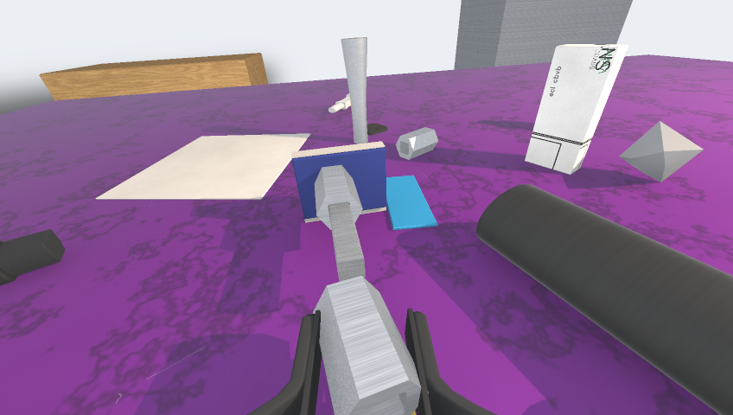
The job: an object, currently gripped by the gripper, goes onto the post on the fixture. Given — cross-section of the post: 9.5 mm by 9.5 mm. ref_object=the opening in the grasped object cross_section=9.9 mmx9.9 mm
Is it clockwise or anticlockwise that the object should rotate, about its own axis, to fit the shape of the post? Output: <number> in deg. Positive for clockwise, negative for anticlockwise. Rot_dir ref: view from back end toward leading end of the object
-1

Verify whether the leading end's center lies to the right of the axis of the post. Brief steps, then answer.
Leading end at (346, 300), post at (351, 270)
Gap along the axis ≈ 12.6 mm
Pushed straight on, it lands at (342, 271)
Its miss has a component of 9.3 px to the left
Scale that way ≈ 2.91 px/mm
Offset = 9.3 / 2.91 = 3.2 mm
So: no

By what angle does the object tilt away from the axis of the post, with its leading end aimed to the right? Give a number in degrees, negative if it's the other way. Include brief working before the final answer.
Leading end at (346, 300)
30 mm back along its center line: (382, 403)
If it were straight, that would be at (364, 411)
The difference has a component of 19.4 px to the right
At about 4.59 px/mm, that's 19.4 / 4.59 = 4.2 mm
Its back end leans asin(4.2 / 30) = 8° that way, so its leading end points to the left
So: -8

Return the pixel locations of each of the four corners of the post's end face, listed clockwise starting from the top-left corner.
(336, 262), (364, 257), (365, 277), (339, 282)

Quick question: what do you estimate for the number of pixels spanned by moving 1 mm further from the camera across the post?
2.1

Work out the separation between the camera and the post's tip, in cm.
10.0 cm

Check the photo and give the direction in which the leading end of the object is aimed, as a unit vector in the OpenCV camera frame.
[-0.32, -0.49, 0.81]

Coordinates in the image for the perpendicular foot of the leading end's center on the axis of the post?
(357, 299)
